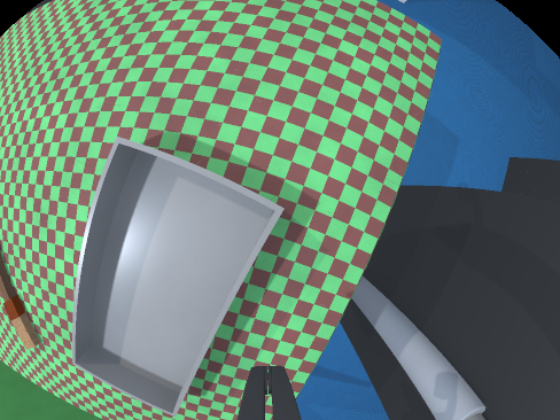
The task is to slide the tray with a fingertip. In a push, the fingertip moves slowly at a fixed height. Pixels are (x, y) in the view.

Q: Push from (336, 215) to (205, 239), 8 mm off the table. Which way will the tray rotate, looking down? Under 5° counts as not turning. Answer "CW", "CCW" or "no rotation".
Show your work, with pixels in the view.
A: In the view, it goes mostly left.
The center of mass is at (150, 294).
The push's line passes above the center of mass.
Pushing left, above the center of mass, turns it counterclockwise.
Answer: CCW
